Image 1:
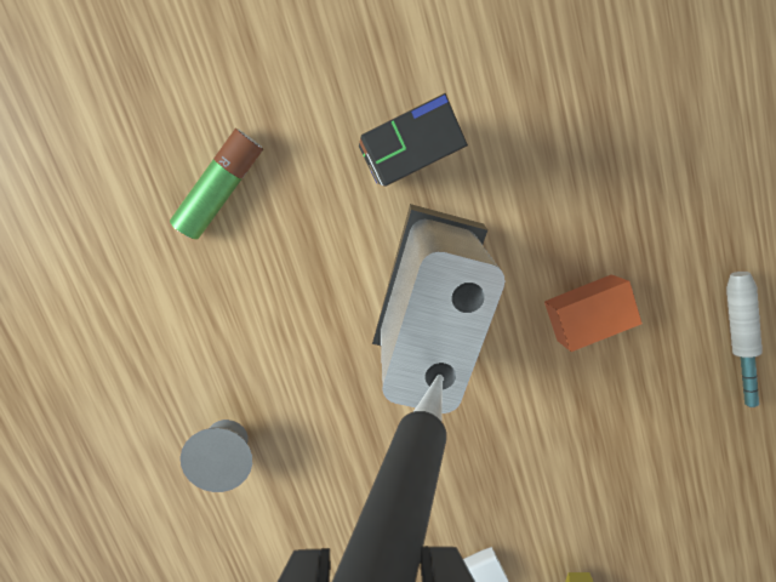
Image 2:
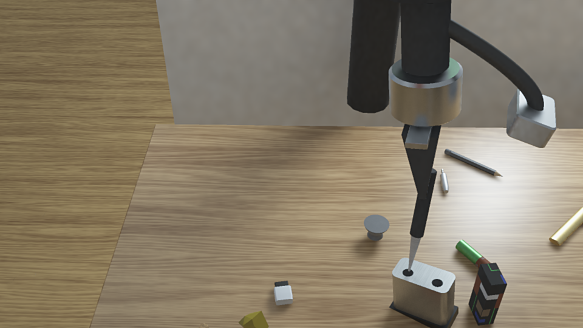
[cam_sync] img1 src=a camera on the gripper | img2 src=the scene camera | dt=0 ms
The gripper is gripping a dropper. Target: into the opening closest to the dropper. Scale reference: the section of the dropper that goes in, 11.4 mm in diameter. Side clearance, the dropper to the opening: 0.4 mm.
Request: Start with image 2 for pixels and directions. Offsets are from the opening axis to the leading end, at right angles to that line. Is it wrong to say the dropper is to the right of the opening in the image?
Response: No
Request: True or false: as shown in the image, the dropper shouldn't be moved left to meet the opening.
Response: False
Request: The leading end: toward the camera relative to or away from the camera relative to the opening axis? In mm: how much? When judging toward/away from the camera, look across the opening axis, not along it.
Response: away, 0.4 mm
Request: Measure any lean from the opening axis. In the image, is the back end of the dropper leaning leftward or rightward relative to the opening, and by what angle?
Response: Rightward, 11°
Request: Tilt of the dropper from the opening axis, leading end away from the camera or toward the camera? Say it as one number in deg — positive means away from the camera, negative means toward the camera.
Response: -12
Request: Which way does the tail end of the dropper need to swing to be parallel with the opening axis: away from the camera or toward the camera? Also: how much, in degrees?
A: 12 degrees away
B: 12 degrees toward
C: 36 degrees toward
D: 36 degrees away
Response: B
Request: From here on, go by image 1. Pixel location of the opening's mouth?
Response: [440, 376]
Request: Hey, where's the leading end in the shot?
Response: [439, 377]
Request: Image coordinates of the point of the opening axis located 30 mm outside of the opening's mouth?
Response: [451, 421]
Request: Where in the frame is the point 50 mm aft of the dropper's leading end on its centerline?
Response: [420, 439]
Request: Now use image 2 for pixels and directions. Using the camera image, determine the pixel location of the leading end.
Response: [409, 270]
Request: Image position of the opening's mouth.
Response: [407, 272]
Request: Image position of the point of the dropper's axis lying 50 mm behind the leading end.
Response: [417, 231]
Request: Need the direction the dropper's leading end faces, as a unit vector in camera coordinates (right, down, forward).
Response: [-0.09, 0.91, 0.41]
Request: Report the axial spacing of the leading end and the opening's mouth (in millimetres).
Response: 2.7 mm
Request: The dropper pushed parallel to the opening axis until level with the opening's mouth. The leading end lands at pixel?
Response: [409, 272]
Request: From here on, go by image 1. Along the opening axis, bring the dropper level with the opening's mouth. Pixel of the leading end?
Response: [439, 373]
